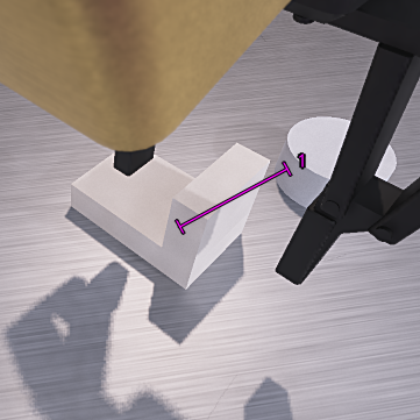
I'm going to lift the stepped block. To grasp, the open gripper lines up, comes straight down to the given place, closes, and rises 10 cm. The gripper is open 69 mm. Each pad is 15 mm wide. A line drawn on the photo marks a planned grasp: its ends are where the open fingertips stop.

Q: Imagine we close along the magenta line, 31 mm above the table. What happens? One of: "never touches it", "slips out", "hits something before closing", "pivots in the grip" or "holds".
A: hits something before closing
